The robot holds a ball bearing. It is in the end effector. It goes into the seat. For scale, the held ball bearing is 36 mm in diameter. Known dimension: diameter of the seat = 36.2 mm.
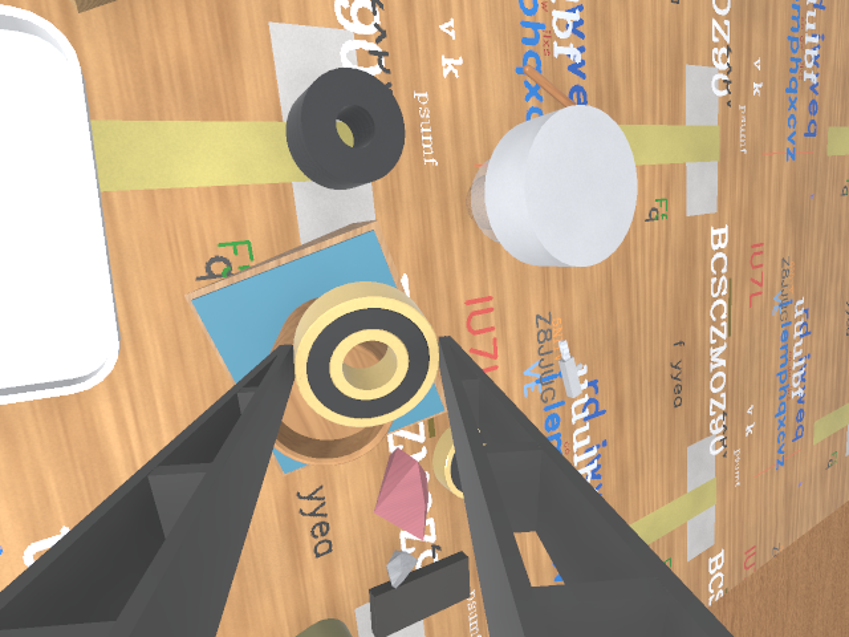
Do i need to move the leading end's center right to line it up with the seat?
No
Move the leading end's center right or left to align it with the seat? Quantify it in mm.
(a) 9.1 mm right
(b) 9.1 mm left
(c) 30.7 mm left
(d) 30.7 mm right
b
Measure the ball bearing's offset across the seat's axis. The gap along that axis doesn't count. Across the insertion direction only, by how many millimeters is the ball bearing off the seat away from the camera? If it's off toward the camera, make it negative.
-20.1 mm
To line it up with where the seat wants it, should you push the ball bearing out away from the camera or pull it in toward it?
Push out
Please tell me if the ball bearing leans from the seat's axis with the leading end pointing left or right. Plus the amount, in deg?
Left, 8°
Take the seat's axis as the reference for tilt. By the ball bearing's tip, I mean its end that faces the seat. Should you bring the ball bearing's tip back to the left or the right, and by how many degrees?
The right, 8°
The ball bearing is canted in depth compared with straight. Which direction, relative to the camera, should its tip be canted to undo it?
Away from the camera
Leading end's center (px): (363, 345)
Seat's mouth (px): (326, 404)
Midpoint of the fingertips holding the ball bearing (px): (367, 354)
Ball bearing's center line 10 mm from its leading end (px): (369, 362)
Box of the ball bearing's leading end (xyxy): [293, 281, 427, 403]
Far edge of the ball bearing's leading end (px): (357, 403)
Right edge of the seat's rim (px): (389, 406)
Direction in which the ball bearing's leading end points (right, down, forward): [-0.26, -0.38, 0.89]
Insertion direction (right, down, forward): [-0.13, -0.28, 0.95]
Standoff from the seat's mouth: 5.2 mm
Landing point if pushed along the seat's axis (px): (362, 339)
